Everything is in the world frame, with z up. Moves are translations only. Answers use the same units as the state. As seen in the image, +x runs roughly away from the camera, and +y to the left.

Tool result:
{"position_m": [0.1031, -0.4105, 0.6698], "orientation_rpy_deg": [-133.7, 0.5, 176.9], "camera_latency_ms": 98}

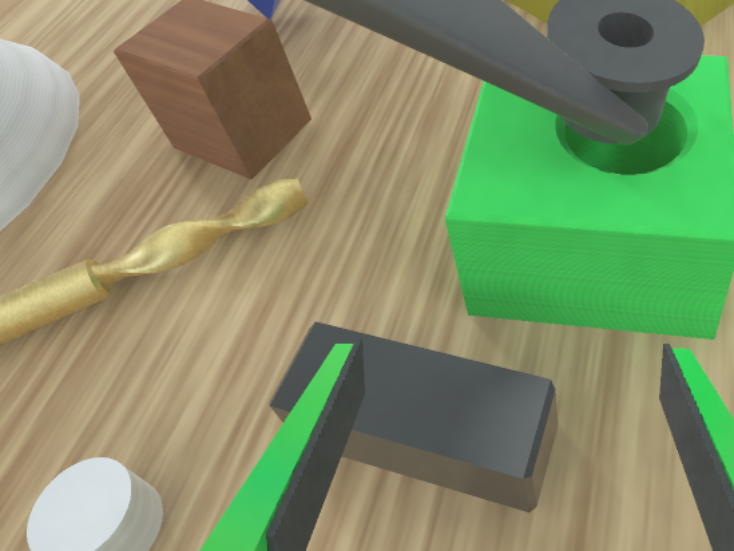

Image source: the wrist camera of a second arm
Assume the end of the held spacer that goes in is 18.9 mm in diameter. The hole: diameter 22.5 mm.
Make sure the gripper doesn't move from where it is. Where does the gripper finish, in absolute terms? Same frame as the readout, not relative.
[0.1031, -0.4105, 0.6698]
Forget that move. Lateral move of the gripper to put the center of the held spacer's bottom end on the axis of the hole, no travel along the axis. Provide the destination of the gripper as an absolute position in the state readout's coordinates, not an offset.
[0.1027, -0.4137, 0.6698]
